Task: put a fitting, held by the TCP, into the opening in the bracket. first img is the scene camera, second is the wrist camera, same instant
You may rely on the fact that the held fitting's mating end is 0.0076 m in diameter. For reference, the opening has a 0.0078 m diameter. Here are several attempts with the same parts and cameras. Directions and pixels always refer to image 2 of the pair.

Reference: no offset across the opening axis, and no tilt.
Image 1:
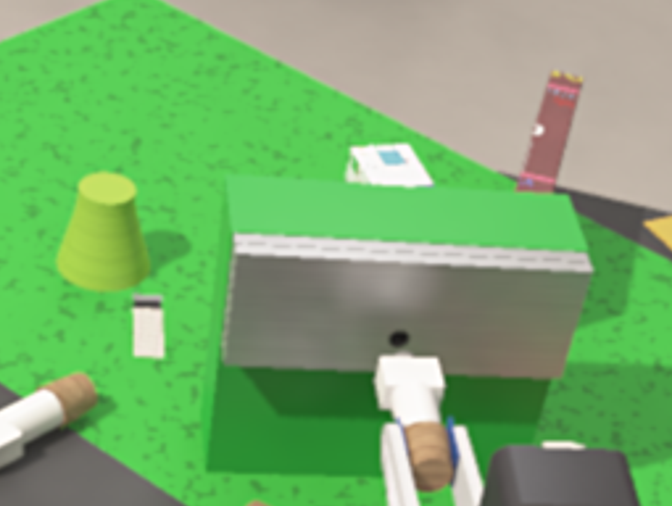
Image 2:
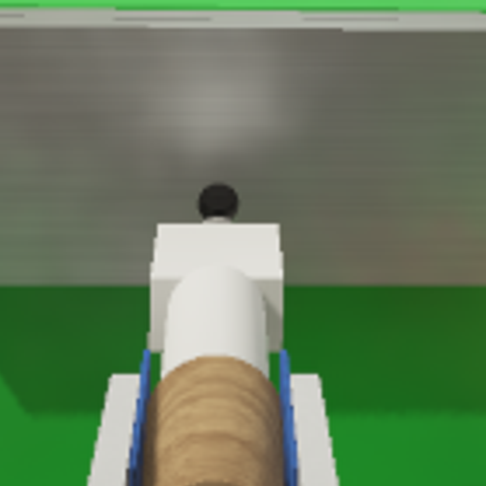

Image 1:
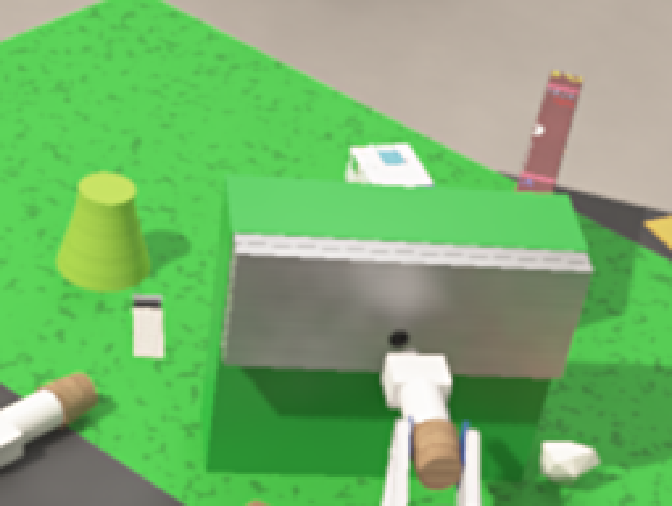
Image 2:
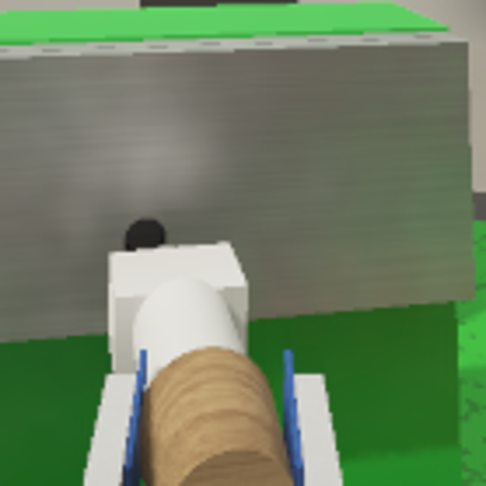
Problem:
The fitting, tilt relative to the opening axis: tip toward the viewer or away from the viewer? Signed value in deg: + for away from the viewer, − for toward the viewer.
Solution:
-1
